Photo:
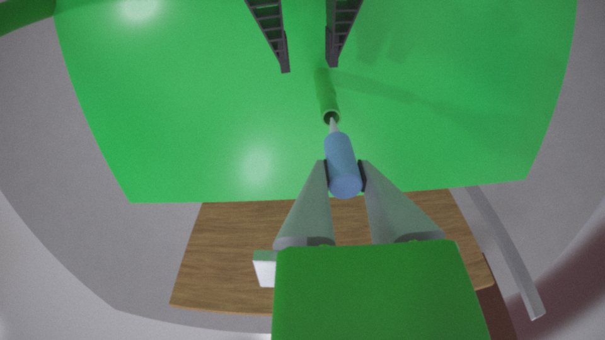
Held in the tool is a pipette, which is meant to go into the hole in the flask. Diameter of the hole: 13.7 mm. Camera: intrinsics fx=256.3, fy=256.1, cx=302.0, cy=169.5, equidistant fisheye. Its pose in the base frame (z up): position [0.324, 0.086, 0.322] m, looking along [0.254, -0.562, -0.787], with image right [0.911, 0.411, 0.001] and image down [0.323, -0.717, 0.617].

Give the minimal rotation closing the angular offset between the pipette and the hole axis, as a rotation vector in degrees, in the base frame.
[0, 0, 0]
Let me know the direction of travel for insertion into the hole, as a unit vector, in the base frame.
[0.00, 0.00, -1.00]
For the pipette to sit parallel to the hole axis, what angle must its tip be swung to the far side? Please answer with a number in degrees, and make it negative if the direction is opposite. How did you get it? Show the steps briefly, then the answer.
If it were straight, the pipette would be seen about 27° from end-on
It's seen about 27° from end-on
Its back end leans 27 - 27 = 0°
Answer: 0
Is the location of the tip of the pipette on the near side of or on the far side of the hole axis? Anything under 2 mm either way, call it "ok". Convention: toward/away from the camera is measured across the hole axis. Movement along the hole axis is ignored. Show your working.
Tip at (331, 118), hole at (331, 118)
Gap along the axis ≈ 1.9 mm
Pushed straight in, it lands at (331, 117)
Its miss has a component of 0.7 px to the near side
Scale that way ≈ 1.04 px/mm
Offset = 0.7 / 1.04 = 0.7 mm
Answer: ok
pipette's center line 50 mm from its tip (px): (338, 151)
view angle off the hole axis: 27°
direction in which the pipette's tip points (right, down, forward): [0.00, -0.62, 0.79]
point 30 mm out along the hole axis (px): (335, 136)
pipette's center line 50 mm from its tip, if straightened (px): (338, 151)
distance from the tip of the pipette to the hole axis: 0.7 mm
